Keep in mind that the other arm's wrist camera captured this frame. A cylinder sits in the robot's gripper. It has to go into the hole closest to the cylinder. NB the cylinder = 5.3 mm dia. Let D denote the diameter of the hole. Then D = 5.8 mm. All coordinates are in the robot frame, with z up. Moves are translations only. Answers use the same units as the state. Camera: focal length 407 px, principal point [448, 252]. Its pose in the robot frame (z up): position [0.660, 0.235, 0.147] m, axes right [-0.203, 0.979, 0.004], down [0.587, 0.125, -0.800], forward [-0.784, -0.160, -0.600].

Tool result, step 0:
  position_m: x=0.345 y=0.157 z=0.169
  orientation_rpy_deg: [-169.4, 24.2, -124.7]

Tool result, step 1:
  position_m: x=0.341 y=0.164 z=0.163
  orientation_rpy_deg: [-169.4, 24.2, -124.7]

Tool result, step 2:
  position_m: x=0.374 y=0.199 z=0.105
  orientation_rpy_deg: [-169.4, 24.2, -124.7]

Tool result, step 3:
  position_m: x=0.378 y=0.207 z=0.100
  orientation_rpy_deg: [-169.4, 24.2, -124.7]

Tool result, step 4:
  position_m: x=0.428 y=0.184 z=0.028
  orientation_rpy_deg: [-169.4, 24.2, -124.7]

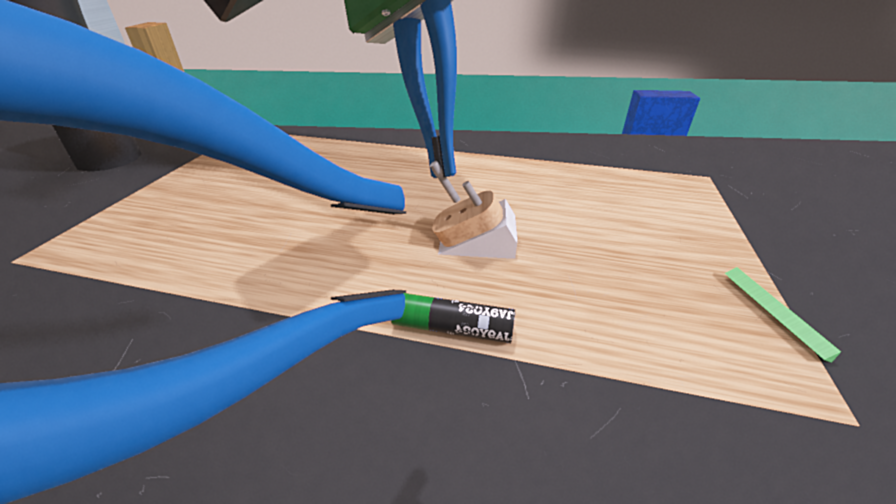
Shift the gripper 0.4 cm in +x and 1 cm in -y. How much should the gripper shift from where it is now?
x=0.004 y=-0.010 z=0.000
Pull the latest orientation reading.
[-169.4, 24.2, -124.7]
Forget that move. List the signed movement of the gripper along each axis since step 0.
x=0.083 y=0.027 z=-0.141
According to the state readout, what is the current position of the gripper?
x=0.428 y=0.184 z=0.028
